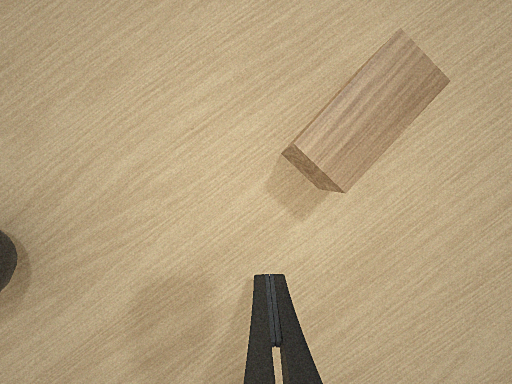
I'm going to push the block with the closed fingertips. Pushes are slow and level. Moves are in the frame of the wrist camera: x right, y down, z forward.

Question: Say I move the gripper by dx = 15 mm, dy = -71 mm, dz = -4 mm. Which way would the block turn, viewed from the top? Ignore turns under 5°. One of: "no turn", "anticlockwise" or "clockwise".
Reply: clockwise
